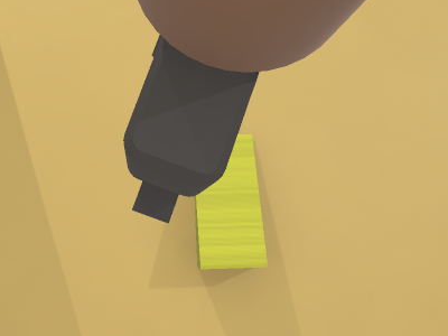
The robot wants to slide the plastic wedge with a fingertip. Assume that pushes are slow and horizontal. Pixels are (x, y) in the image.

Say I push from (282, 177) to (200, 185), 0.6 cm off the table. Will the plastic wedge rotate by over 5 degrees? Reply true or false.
true

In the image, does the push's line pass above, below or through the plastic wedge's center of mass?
Above it

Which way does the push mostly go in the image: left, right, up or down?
left
